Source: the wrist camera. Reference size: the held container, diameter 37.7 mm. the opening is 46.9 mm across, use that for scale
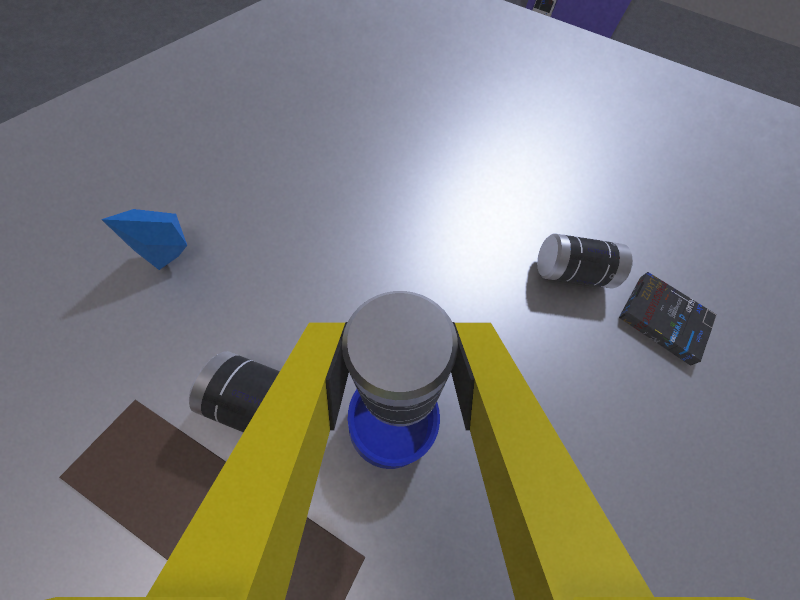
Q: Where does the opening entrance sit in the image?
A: (394, 414)
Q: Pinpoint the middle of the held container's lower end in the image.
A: (400, 385)
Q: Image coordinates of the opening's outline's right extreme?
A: (434, 415)
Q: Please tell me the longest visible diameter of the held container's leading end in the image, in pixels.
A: 70
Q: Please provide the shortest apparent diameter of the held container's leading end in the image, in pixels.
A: 70
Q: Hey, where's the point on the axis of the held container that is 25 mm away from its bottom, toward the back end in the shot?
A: (400, 370)
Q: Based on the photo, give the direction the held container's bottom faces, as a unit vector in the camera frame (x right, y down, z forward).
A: [0.00, 0.47, 0.88]
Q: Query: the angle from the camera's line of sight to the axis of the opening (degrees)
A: 12.1
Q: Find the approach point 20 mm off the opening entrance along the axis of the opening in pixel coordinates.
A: (398, 407)
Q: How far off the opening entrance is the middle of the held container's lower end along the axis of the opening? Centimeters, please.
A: Unclear when looking along the axis: about 3.50 to 5.70 cm. A side view would settle it.
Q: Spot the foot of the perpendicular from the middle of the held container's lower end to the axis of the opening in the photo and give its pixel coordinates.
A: (403, 397)
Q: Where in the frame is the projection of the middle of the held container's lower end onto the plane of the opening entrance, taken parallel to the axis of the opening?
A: (391, 404)
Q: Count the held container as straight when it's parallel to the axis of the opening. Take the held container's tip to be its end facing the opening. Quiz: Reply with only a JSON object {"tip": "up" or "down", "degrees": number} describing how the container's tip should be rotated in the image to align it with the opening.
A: {"tip": "down", "degrees": 1.6}
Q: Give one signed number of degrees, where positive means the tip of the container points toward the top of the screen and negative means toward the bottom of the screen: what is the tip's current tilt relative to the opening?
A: 1.6
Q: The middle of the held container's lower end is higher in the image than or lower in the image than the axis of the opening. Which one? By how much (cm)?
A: 0.57 cm higher
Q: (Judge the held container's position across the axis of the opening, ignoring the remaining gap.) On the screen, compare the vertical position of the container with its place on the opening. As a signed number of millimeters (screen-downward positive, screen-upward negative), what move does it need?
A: +5.7 mm
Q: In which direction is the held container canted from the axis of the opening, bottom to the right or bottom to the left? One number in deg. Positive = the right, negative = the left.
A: +6.7
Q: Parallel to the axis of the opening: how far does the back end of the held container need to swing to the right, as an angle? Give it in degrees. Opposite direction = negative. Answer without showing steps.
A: +6.7
